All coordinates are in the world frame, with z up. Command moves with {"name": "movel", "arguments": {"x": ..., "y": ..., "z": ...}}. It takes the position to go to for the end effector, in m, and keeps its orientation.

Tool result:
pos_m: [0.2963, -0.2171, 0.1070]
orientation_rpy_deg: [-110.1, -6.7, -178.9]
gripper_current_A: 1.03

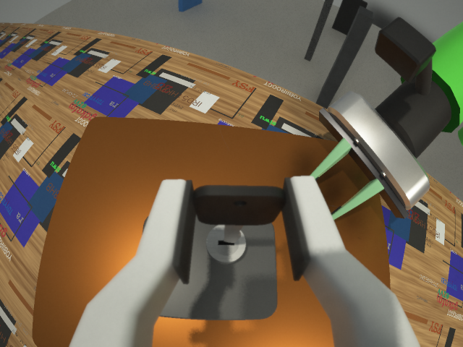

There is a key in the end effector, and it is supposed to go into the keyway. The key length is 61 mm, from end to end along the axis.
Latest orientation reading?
[-110.1, -6.7, -178.9]
